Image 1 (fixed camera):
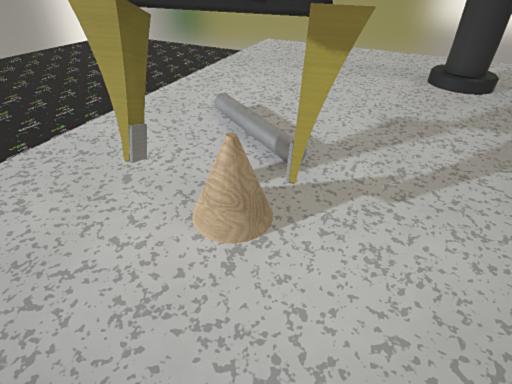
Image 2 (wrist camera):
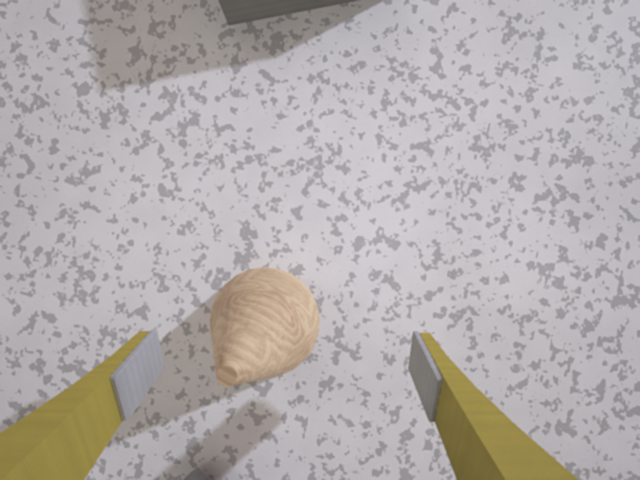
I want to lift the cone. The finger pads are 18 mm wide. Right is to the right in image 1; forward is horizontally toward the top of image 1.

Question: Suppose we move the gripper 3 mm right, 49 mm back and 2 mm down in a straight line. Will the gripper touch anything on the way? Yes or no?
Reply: No
